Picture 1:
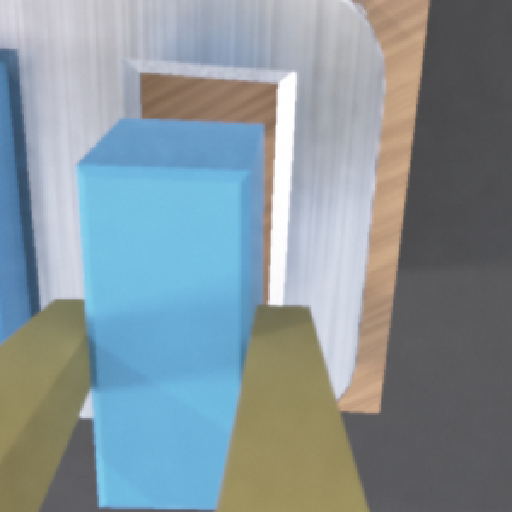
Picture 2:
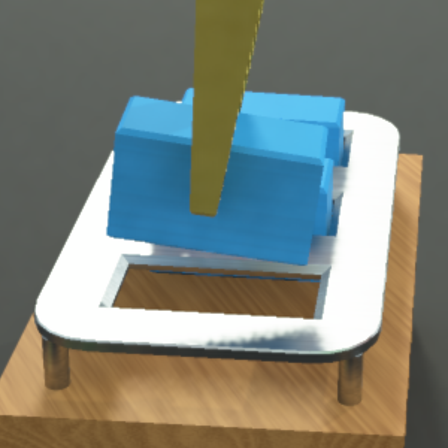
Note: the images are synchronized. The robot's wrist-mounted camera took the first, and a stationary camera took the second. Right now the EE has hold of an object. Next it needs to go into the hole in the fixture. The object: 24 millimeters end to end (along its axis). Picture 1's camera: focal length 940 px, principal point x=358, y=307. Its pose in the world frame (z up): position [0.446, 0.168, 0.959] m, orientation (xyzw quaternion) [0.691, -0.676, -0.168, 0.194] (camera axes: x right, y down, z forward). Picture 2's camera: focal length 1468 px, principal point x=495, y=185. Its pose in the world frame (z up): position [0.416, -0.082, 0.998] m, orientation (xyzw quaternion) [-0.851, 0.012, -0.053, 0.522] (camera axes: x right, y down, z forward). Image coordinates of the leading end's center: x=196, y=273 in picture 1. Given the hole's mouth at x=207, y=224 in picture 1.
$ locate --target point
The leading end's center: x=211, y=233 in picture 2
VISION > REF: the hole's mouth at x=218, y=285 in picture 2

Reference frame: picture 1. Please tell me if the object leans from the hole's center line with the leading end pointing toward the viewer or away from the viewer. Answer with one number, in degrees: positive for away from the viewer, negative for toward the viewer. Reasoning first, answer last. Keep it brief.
Leading end at x=196, y=273
20 mm back along its center line: x=174, y=337
If it were straight, that would be at x=175, y=357
The difference has a component of 18.0 px toward the viewer
At about 7.62 px/mm, that's 18.0 / 7.62 = 2.4 mm
Its rear end leans asin(2.4 / 20) = 7° that way, so its leading end points away from the viewer
=> +7
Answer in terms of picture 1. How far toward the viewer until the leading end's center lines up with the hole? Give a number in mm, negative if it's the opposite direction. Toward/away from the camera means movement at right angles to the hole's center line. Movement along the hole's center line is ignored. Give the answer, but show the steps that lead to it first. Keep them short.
Picture 1: leading end at x=196, y=273, hole at x=207, y=224
Picture 2: leading end at x=211, y=233, hole at x=218, y=285
Let g be the gap along the axis, d the offset away from picture 1's camera, and s the offset to the right in picture 1
s ≈ 0.3 mm
In picture 1 it looks 6.4 mm out along the axis: 0.43 g + 0.9 d = 6.4
In picture 2 it looks 10.6 mm out along the axis: 0.86 g + 0.19 d - 0.48 s = 10.6
Solving: g = 12.2 mm, d = 1.3 mm
=> +1.3
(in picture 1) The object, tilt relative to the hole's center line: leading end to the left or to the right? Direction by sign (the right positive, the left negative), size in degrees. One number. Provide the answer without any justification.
+2
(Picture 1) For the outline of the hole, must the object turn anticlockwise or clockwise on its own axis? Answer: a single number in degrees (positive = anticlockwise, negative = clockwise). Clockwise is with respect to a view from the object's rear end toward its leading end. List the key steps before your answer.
Across its leading end, its midline runs from x=138, y=271 to x=255, y=275
Matched to the hole, that would run from x=138, y=269 to x=255, y=277
So it's rolled about 2° anticlockwise
=> -2
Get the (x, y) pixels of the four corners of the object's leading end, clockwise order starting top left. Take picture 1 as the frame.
x=131, y=125, x=256, y=130, x=254, y=404, x=143, y=401
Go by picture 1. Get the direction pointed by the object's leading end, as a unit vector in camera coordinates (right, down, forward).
[-0.03, -0.39, 0.92]
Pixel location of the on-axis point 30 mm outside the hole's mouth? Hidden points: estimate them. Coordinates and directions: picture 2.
x=217, y=155
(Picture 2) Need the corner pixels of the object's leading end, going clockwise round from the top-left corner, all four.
x=124, y=202, x=306, y=230, x=302, y=266, x=111, y=238
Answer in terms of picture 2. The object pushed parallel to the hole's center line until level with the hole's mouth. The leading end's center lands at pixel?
x=212, y=285
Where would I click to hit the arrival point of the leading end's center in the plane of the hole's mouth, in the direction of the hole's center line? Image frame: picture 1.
x=207, y=233
